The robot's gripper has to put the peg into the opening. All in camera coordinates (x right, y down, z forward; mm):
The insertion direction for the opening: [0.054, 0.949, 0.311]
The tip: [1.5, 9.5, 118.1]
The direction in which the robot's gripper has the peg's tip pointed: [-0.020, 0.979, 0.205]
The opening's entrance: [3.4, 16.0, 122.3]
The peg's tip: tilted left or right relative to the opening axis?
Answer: left
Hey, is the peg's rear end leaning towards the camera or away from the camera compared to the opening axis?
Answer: away
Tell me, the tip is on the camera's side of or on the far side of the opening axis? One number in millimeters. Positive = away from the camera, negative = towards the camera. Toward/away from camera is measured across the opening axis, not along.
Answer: -1.9
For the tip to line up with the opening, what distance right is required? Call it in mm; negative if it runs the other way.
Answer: +1.5
